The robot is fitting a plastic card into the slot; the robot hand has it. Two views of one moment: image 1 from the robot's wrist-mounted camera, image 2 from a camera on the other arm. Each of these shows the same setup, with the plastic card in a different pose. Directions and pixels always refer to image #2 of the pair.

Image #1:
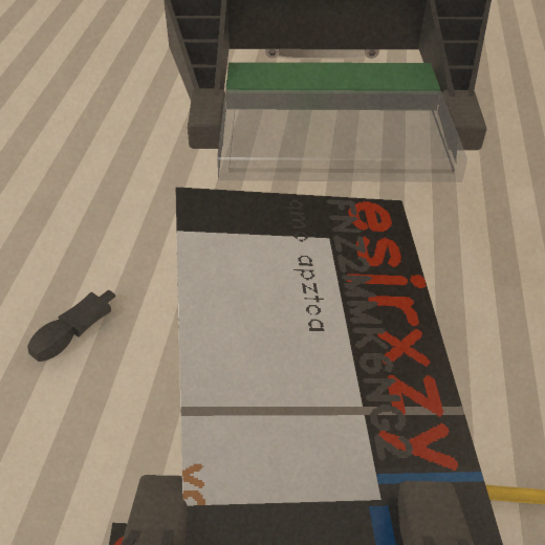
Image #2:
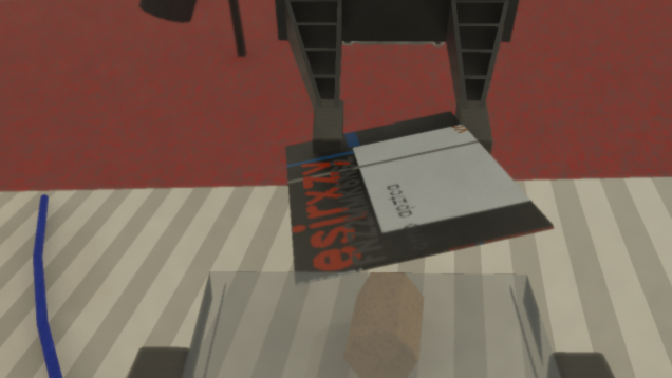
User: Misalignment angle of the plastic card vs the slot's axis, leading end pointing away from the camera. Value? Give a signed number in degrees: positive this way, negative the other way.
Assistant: -11
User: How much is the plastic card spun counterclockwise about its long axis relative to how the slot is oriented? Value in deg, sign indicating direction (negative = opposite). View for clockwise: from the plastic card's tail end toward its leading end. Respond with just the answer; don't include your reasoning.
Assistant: -10
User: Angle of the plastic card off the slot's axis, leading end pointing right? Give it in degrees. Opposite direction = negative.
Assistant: 7
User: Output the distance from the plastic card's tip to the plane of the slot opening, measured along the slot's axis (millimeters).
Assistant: 9.4

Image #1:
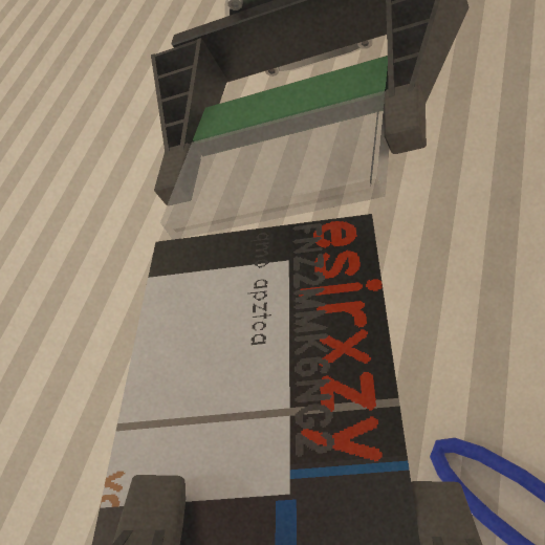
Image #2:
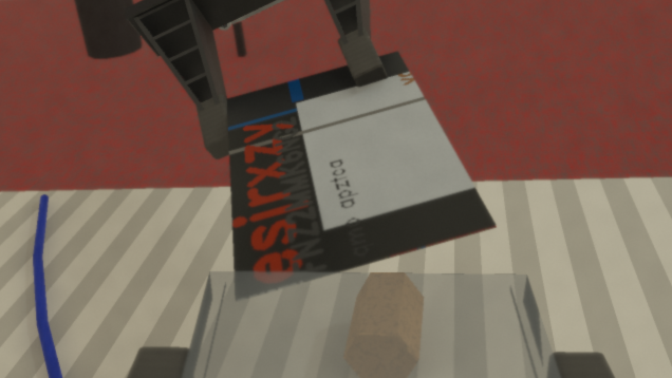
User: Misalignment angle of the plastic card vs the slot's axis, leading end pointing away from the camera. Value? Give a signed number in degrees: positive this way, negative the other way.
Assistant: 1
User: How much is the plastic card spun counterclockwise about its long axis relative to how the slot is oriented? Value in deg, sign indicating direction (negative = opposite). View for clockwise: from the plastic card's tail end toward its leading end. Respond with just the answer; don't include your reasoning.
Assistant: -13
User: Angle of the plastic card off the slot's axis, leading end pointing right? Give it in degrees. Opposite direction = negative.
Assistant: 10
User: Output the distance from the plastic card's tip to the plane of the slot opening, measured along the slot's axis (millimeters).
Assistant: 6.2

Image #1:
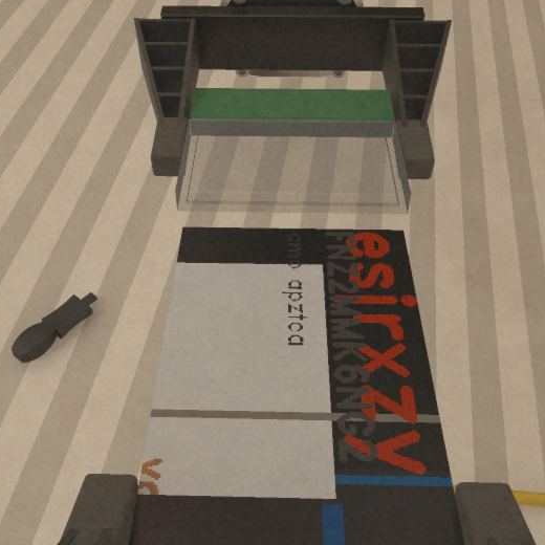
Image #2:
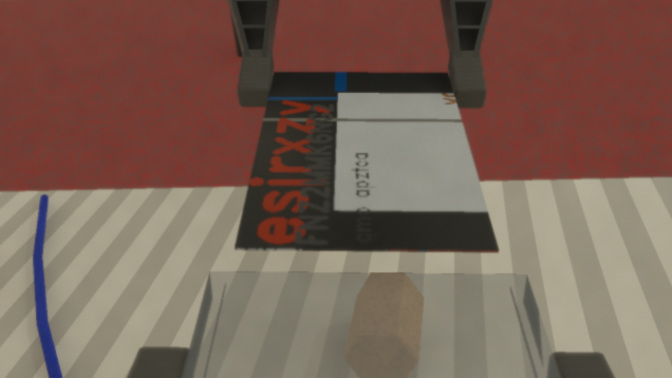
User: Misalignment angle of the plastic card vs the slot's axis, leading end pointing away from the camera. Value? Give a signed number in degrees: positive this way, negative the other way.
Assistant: 0
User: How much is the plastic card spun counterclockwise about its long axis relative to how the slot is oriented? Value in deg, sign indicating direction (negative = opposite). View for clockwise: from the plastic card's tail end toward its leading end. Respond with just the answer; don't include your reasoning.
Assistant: 0
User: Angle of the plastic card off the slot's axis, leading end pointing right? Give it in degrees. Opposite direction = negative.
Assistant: 0
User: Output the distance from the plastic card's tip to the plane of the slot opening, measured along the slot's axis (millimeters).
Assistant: 10.2

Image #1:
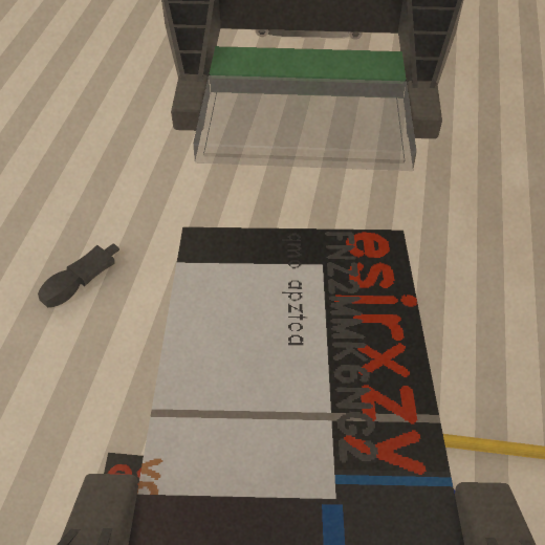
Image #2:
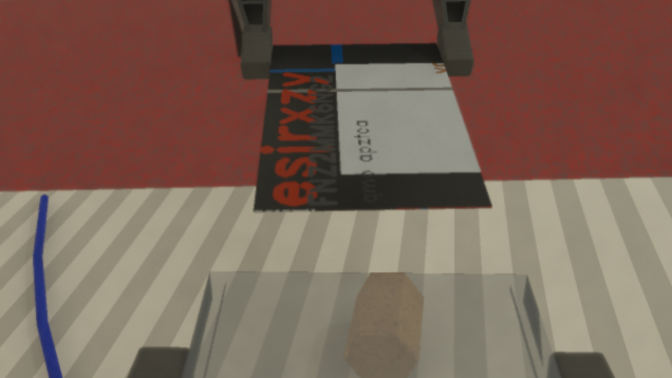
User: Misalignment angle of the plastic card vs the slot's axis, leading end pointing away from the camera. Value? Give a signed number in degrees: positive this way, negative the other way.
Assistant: 3
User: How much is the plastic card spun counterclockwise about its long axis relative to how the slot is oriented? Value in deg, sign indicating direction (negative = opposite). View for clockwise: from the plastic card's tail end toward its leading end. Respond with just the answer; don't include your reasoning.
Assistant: 0
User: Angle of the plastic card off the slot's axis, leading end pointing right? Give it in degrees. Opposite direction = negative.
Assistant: 2
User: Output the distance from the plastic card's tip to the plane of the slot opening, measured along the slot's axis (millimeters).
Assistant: 26.6

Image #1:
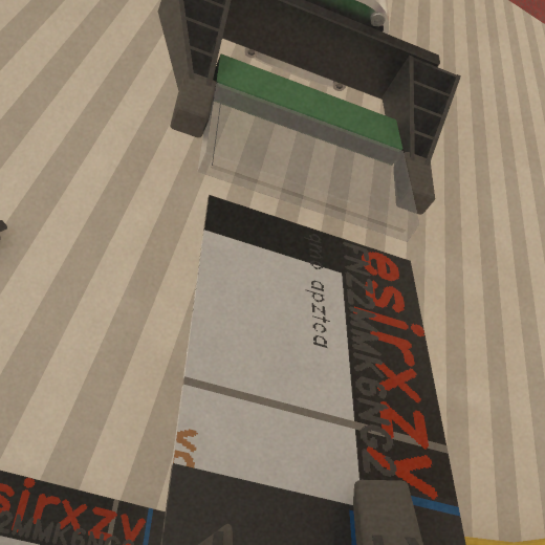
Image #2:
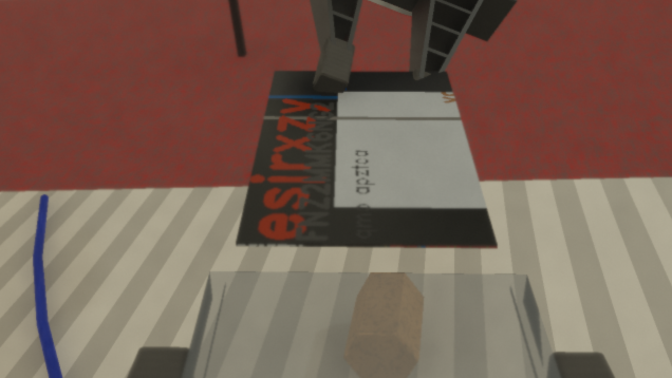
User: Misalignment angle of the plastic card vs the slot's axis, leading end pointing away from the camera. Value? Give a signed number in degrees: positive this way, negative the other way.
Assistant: 0
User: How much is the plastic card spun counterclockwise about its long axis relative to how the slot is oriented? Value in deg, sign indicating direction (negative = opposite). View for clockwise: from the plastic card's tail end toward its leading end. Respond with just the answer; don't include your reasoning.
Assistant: 0
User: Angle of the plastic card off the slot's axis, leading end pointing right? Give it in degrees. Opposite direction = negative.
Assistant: 0
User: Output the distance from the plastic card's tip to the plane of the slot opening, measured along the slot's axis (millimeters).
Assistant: 11.7

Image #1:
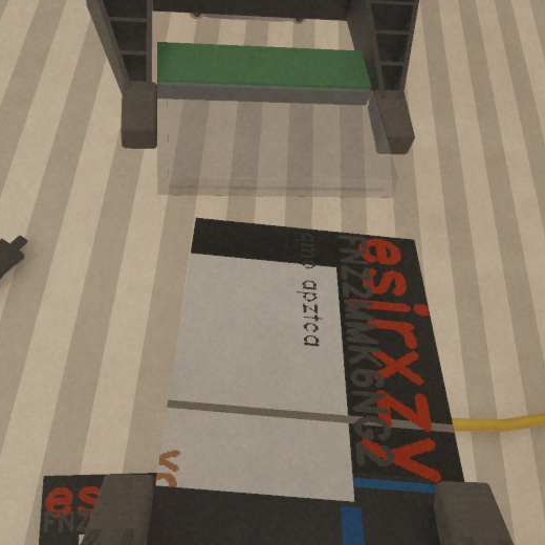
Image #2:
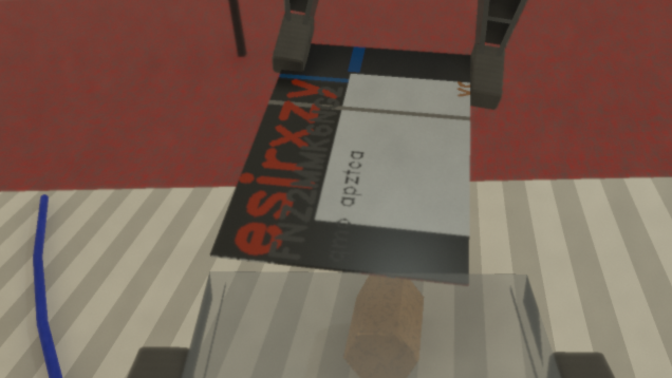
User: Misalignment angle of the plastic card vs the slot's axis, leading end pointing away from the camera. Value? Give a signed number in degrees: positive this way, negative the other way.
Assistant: 9
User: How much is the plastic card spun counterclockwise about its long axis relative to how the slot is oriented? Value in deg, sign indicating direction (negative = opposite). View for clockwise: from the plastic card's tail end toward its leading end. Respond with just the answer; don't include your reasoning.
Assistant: 0
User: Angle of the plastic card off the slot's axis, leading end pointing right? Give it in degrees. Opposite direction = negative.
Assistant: -8
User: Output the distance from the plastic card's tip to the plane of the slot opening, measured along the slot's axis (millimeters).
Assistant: 9.3
